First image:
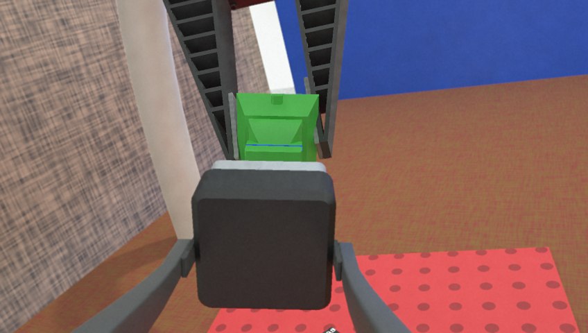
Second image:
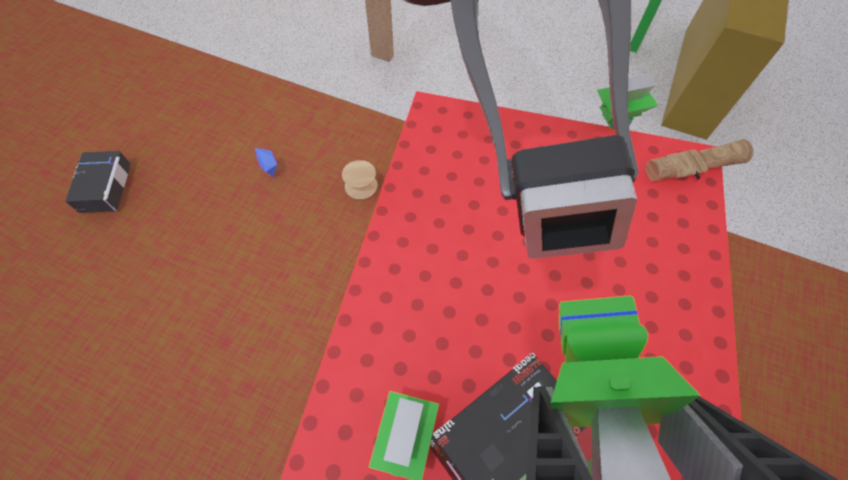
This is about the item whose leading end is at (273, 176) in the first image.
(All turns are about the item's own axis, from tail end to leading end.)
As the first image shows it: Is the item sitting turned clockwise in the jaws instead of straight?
Yes
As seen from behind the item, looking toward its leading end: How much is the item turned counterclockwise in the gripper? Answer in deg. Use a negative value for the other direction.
13
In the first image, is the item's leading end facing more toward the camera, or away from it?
Toward
